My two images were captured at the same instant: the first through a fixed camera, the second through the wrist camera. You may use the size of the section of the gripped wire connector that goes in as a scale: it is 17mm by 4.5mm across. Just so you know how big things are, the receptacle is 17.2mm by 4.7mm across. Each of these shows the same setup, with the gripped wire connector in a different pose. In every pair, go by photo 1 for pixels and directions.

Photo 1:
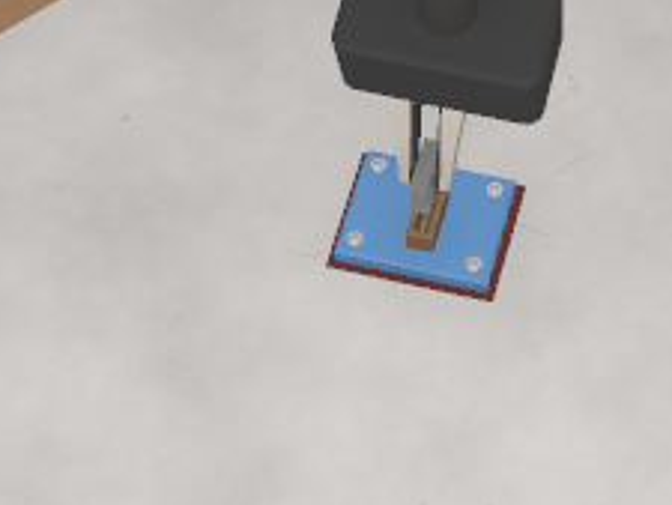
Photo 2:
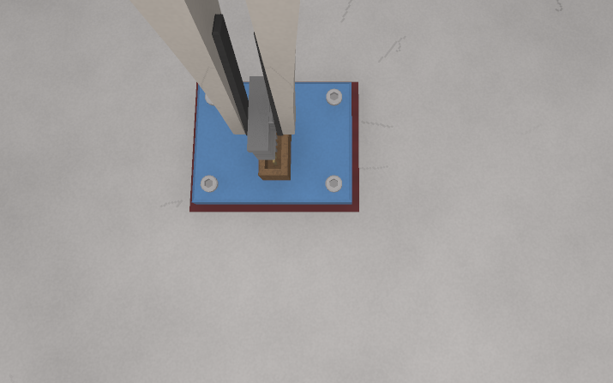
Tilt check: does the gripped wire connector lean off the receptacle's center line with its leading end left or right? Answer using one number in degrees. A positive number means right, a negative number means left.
0.0
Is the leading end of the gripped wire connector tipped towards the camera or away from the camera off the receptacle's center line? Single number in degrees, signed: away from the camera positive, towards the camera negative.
0.0
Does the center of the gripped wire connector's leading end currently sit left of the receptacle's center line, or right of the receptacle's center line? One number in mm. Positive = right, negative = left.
0
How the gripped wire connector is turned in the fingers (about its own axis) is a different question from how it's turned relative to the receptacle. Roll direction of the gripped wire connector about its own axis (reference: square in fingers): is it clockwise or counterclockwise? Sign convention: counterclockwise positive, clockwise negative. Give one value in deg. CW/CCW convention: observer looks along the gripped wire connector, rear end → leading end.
0.0
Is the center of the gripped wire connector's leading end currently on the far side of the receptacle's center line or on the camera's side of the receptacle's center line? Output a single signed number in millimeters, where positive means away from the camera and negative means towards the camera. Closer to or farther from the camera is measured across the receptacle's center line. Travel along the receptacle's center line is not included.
0
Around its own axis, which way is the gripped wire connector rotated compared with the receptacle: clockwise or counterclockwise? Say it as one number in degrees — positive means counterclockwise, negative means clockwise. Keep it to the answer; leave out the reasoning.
0.0
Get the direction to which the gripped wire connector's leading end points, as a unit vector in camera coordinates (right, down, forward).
[-0.03, 0.48, 0.88]

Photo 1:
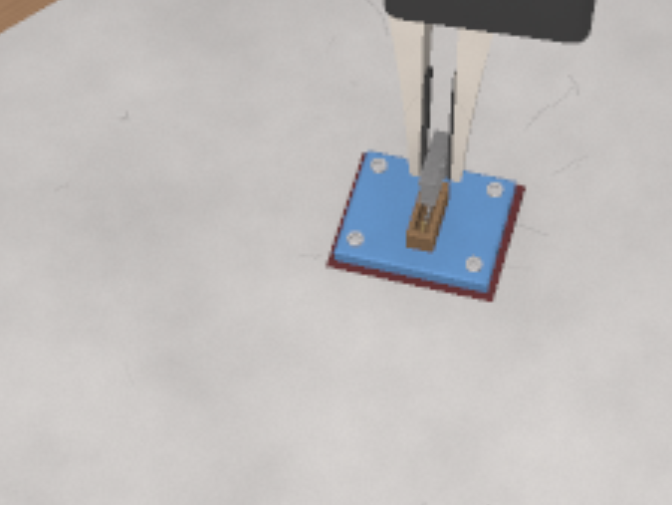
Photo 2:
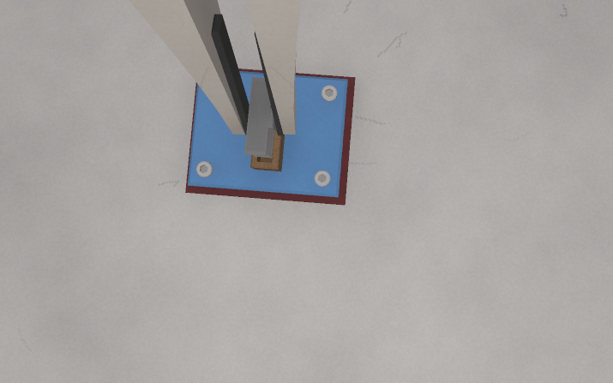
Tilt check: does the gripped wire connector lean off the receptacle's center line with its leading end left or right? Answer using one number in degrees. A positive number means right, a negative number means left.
-1.7
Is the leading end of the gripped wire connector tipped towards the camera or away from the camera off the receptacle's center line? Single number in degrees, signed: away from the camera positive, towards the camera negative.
+0.7
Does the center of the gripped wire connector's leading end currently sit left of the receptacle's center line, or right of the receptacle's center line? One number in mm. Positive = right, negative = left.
+3
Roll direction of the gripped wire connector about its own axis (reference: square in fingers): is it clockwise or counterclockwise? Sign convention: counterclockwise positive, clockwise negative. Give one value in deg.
-5.1
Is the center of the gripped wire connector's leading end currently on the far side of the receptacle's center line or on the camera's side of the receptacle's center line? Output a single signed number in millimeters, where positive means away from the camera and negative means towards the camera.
-1
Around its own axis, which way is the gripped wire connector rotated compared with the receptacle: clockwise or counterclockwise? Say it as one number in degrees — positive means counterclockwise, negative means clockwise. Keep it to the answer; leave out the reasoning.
-0.6
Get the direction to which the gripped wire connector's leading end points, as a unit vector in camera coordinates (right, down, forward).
[-0.06, 0.47, 0.88]

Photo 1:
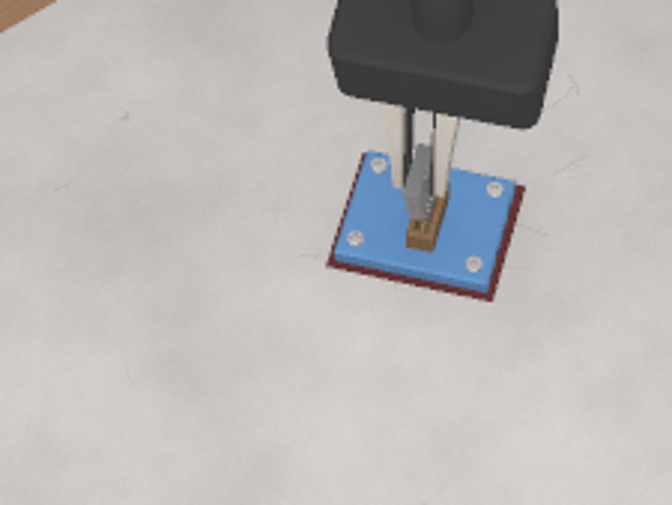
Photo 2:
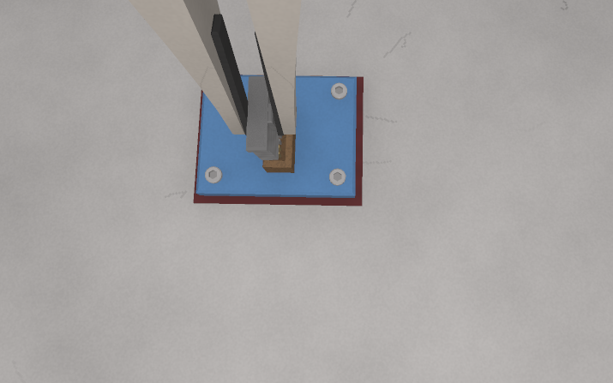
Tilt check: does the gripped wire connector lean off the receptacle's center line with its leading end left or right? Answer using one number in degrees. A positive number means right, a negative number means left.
+4.6
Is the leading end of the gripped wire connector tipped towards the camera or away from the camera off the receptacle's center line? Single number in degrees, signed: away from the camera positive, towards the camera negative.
-1.8
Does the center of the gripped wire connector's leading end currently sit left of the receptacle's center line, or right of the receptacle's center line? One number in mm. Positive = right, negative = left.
-1
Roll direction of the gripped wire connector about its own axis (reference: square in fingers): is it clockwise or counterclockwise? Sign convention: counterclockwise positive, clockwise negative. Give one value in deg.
0.0
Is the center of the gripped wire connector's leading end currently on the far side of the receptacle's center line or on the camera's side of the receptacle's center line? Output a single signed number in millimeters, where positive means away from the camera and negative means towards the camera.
-2
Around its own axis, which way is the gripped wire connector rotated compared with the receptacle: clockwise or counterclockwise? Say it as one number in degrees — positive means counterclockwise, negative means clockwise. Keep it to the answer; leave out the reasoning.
+1.0
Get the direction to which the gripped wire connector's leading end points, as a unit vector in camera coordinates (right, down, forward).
[0.05, 0.50, 0.86]

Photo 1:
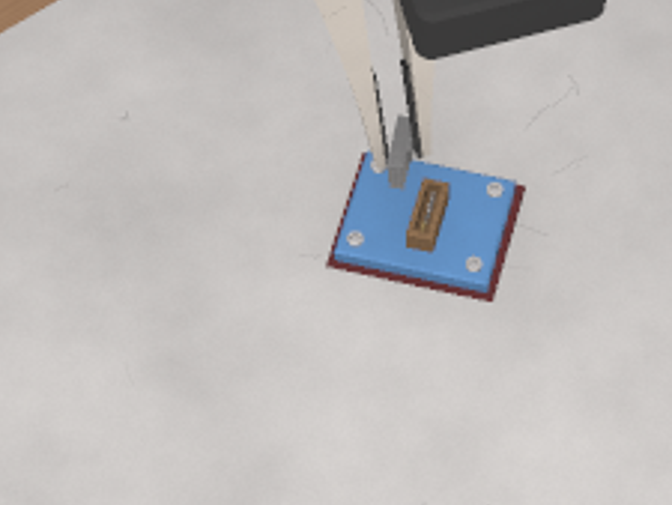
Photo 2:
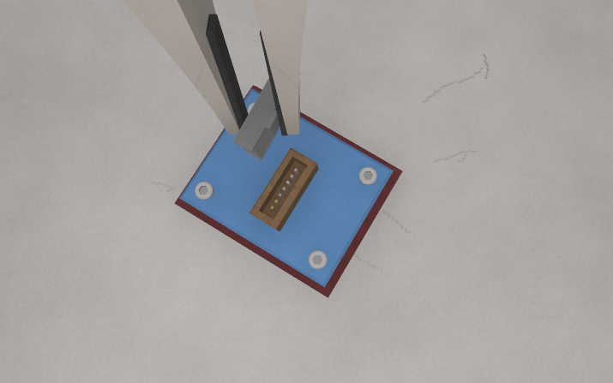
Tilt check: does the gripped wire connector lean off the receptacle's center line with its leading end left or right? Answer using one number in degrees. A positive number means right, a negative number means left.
0.0
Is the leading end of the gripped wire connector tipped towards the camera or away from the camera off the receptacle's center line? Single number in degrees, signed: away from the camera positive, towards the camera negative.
0.0
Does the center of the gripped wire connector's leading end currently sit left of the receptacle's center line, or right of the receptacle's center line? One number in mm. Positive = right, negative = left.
-7
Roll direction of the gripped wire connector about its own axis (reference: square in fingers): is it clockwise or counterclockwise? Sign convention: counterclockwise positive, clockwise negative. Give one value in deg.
-27.0
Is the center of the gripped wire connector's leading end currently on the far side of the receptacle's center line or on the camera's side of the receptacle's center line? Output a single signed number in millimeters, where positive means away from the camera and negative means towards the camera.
+14
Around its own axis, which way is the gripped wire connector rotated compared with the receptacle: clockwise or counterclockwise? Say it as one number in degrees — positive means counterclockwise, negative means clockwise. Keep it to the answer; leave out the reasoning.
+3.9
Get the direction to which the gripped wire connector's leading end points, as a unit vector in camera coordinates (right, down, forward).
[-0.03, 0.48, 0.88]
